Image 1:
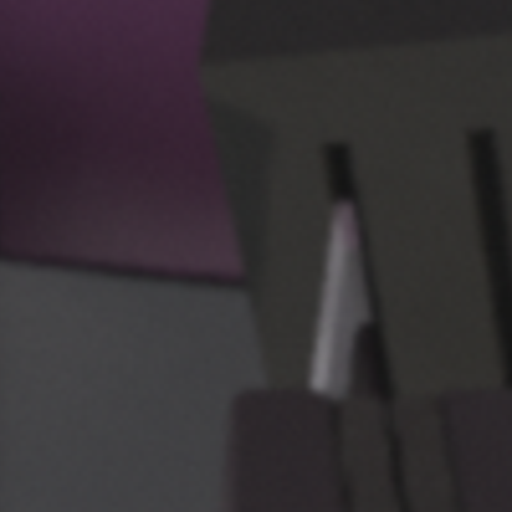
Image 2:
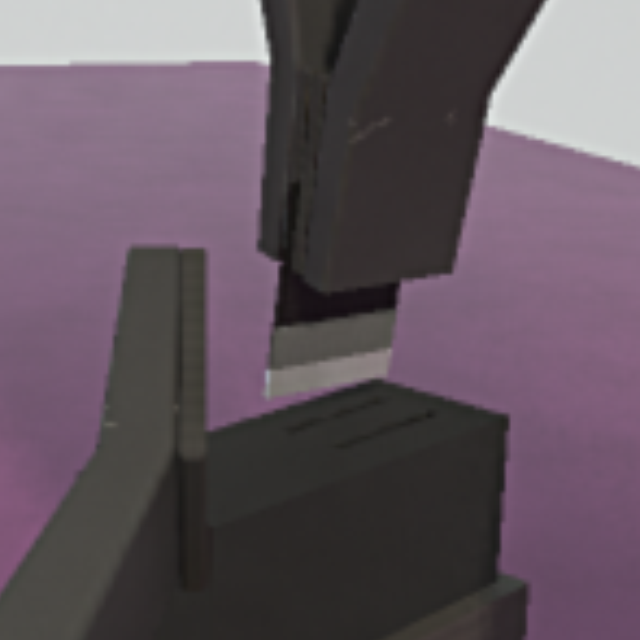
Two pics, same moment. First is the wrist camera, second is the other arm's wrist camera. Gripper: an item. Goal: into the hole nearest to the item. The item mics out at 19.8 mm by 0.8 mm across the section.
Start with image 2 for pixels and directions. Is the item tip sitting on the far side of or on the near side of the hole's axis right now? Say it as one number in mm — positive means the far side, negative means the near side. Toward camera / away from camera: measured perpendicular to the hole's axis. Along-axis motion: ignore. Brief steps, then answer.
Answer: Image 2: tip at (326, 385), hole at (336, 413)
Image 1: tip at (326, 329), hole at (358, 283)
Let g be the gap along the axis, d the offset away from image 2's camera, and s the offset to the right in image 2
s ≈ -1.5 mm
In image 2 it looks 3.7 mm out along the axis: 0.95 g + 0.31 d = 3.7
In image 1 it looks -1.6 mm across the axis (right is positive): -0.78 d + 0.63 s = -1.6
Solving: g = 3.6 mm, d = 0.8 mm
Answer: 0.8

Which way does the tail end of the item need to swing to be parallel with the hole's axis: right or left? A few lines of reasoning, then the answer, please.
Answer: Tip at (326, 385)
10 mm back along its center line: (336, 317)
If it were straight, that would be at (330, 313)
The difference has a component of 6.3 px right
At about 7.6 px/mm, that's 6.3 / 7.6 = 0.8 mm
Its tail end leans asin(0.8 / 10) = 5° that way, so its tip points left
Answer: Left

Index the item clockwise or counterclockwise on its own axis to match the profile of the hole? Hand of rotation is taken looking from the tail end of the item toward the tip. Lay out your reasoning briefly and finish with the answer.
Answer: Across its tip, its midline runs from (265, 397) to (385, 374)
Matched to the hole, that would run from (277, 404) to (373, 367)
So it's rolled about 14° clockwise
Answer: Counterclockwise

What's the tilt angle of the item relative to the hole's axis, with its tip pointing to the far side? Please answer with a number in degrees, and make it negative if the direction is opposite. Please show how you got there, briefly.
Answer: If it were straight, the item would be seen about 73° from end-on
It's seen about 64° from end-on
Its tail end leans 73 - 64 = 9° to the near side, so its tip points to the far side
Answer: 9

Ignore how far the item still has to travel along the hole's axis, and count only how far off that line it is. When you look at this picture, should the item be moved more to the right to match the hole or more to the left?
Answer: right

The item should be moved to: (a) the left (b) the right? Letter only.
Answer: b
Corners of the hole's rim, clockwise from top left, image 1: (318, 147), (346, 145), (395, 410), (369, 412)
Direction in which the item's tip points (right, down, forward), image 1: [0.00, -0.71, 0.70]
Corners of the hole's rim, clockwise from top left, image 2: (281, 429), (379, 396), (389, 399), (290, 432)
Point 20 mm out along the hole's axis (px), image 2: (343, 268)
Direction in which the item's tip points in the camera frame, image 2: [-0.09, 0.92, 0.38]
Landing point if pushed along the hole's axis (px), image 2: (325, 411)
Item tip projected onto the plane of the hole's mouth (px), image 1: (330, 289)
